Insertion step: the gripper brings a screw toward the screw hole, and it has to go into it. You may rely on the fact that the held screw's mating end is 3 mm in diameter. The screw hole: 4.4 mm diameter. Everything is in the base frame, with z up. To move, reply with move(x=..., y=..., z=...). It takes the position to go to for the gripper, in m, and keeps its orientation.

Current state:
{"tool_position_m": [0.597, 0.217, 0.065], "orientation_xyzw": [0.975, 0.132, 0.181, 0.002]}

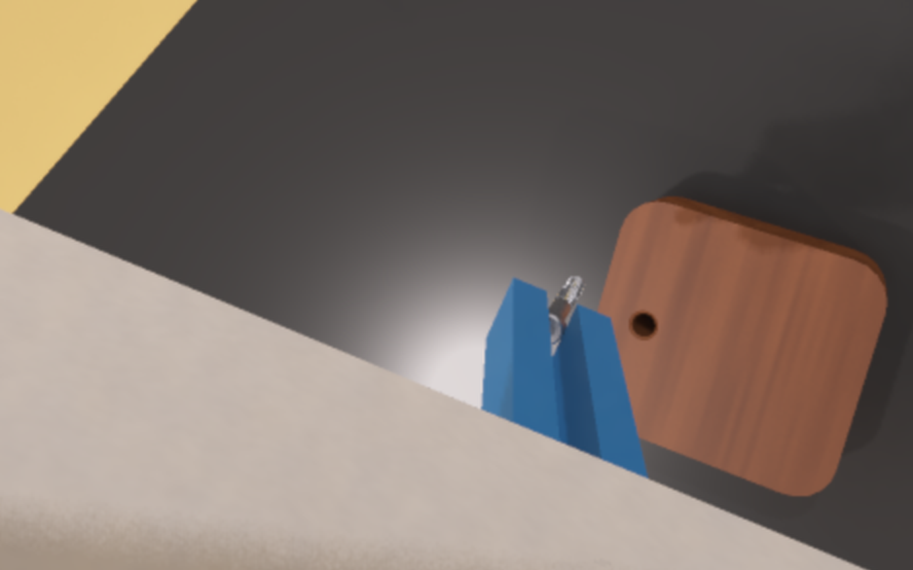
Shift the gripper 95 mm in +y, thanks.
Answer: move(x=0.597, y=0.312, z=0.065)
